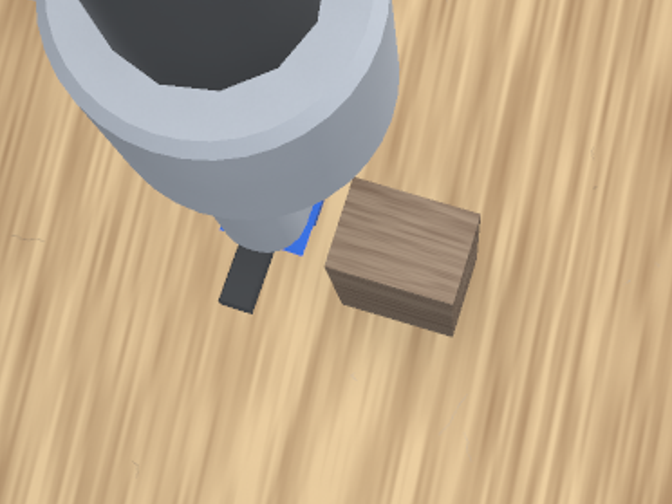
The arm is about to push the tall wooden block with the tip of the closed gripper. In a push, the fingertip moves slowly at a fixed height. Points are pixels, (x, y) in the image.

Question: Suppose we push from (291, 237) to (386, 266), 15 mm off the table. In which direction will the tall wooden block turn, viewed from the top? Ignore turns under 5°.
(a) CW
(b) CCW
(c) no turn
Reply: c
